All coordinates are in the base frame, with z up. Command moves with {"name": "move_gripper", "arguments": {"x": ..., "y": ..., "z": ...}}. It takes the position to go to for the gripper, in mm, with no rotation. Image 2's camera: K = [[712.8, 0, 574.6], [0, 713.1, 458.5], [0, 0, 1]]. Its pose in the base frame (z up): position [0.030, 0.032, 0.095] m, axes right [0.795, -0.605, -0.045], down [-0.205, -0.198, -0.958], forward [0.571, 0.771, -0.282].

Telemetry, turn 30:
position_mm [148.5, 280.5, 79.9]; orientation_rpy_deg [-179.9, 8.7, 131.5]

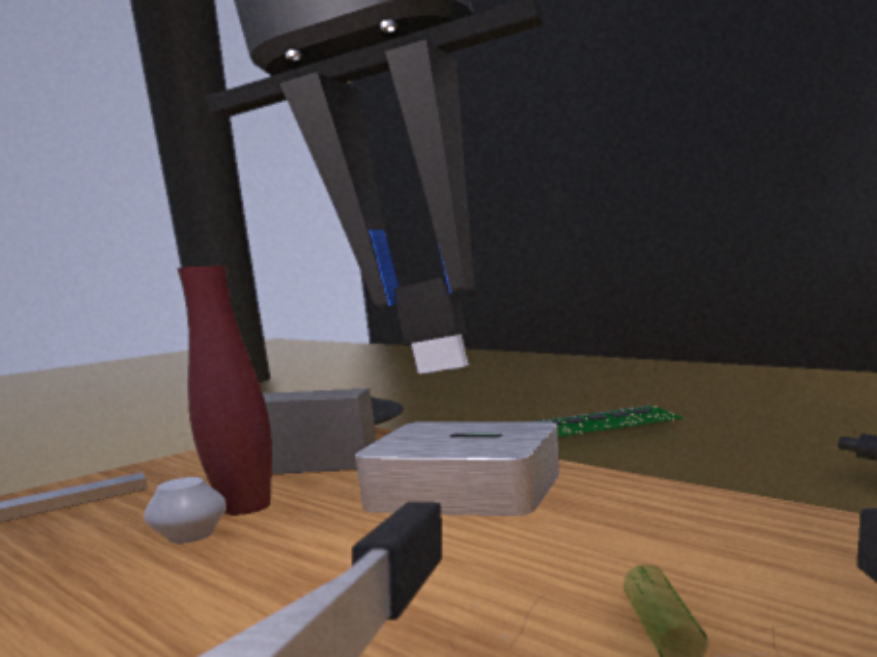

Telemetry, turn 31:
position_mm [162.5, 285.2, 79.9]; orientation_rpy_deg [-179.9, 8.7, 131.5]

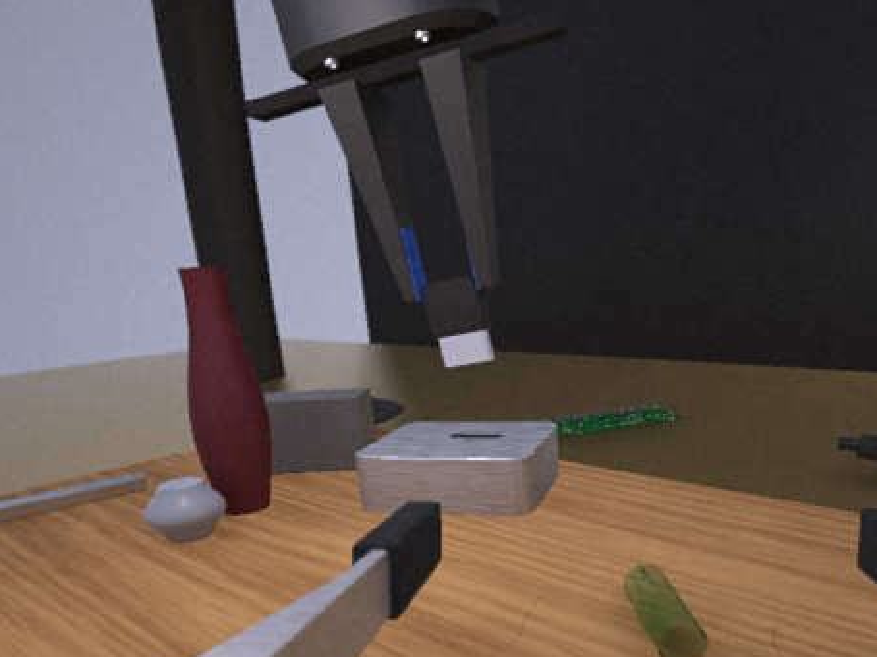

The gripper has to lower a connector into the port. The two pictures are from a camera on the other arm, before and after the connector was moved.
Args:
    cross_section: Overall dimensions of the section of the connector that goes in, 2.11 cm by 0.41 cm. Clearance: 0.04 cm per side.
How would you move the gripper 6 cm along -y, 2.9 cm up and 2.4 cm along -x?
{"name": "move_gripper", "arguments": {"x": 138.5, "y": 225.2, "z": 108.9}}
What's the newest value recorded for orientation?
[-179.9, 8.7, 131.5]
